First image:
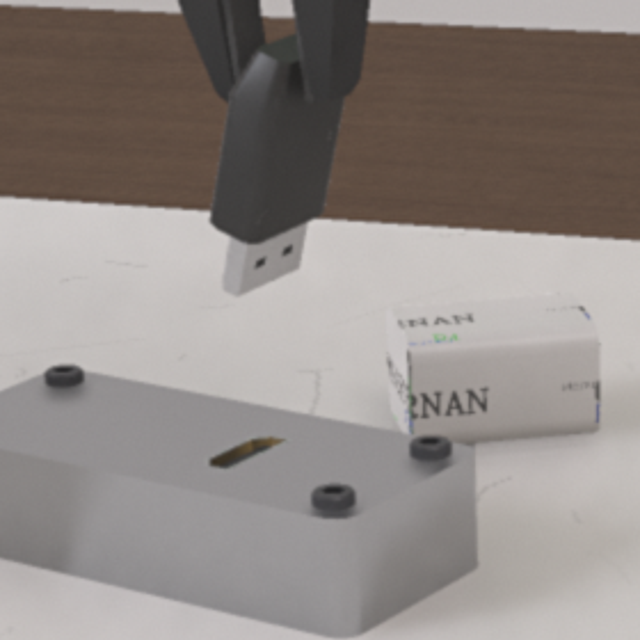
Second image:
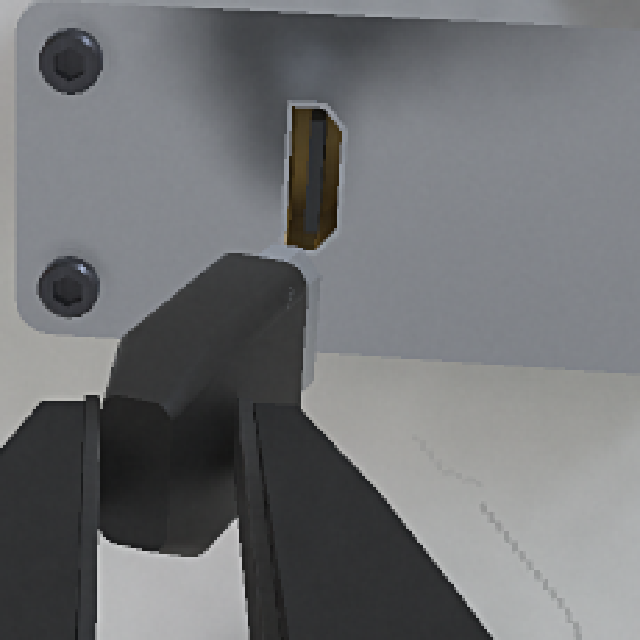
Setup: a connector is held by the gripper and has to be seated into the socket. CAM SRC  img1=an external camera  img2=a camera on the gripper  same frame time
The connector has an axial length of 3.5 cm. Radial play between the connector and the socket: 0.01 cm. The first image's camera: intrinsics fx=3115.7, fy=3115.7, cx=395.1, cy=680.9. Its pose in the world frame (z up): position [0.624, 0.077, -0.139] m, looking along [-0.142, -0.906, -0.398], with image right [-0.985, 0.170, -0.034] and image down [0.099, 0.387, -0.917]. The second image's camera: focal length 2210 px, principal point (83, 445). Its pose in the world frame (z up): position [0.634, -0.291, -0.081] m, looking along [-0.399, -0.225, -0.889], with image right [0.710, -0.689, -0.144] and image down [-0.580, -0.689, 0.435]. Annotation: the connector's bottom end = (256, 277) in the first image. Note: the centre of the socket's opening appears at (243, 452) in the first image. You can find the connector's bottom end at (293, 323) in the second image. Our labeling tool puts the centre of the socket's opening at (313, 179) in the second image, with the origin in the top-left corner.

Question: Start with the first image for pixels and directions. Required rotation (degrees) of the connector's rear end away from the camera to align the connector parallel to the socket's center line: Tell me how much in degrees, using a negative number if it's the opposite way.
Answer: 11.9

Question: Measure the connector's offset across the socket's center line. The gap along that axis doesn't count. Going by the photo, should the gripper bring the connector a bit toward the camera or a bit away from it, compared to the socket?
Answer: A bit toward the camera, 4 mm.

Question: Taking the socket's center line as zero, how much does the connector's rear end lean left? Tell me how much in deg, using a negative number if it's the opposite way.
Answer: -11.6

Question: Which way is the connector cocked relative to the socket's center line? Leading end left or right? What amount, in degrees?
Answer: left, 11.6°

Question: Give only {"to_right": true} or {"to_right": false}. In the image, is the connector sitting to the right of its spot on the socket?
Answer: {"to_right": true}

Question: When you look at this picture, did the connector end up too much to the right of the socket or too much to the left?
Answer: right

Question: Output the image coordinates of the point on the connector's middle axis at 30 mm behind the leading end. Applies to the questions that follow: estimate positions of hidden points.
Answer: (291, 79)

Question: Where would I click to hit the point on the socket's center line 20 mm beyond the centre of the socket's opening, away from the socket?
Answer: (235, 315)

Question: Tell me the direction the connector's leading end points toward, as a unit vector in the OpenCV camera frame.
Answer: [-0.18, 0.81, 0.56]

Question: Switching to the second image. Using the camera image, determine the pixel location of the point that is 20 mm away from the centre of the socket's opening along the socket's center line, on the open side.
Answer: (302, 255)

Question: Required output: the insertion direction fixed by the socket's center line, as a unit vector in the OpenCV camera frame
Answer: [0.14, -0.44, 0.89]

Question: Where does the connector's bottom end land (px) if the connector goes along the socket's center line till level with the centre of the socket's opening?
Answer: (308, 226)

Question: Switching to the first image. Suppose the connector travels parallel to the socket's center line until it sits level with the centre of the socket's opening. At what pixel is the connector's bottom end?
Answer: (265, 442)
